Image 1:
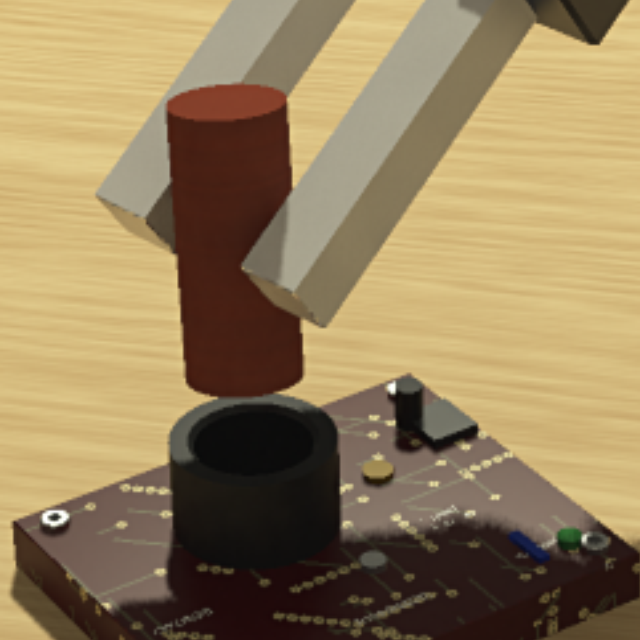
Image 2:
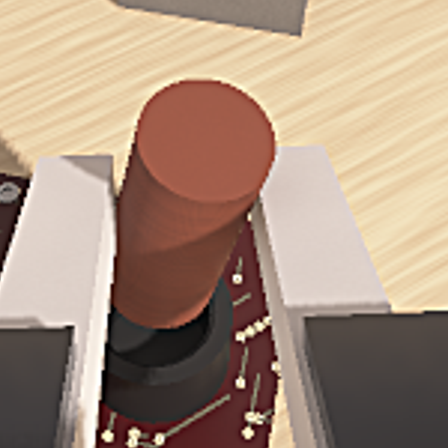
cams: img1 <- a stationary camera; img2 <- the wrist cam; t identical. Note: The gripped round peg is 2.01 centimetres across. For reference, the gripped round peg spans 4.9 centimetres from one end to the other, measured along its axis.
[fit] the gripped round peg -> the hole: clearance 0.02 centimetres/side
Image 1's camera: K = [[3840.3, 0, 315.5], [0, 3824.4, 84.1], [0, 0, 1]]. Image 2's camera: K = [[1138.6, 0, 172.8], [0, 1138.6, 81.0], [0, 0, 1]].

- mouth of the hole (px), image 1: x=253, y=438
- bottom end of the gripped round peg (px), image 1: x=244, y=376
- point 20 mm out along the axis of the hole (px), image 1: x=248, y=338
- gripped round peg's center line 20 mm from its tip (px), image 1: x=237, y=264
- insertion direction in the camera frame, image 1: [0.03, 0.88, 0.47]
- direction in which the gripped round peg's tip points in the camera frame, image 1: [0.06, 0.95, 0.29]
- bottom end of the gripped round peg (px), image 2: x=158, y=274
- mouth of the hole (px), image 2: x=154, y=311
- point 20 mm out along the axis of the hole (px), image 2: x=153, y=255
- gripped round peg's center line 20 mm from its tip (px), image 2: x=175, y=225
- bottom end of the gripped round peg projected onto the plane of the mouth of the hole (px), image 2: x=158, y=308
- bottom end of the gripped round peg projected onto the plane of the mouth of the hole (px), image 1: x=247, y=438
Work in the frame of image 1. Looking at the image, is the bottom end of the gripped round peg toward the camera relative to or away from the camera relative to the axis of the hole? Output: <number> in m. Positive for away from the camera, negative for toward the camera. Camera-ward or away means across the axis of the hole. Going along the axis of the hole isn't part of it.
0.000
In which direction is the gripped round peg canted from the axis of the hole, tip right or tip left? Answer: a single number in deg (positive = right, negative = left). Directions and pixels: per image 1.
1.1
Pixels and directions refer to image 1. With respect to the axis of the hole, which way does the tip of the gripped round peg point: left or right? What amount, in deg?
right, 1.1°
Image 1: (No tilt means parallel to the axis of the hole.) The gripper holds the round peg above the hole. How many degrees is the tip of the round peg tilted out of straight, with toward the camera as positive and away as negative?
+10.8°
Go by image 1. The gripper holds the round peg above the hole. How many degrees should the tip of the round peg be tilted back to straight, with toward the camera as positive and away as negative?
-10.8°
